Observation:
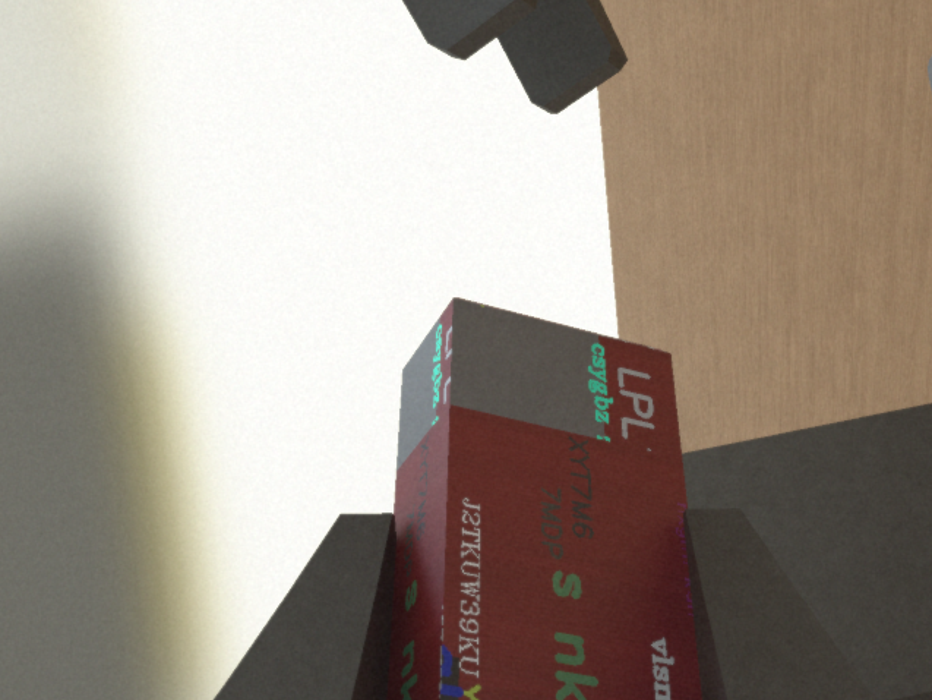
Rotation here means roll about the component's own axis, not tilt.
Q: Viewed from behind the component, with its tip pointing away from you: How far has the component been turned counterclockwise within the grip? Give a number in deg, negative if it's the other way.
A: -27
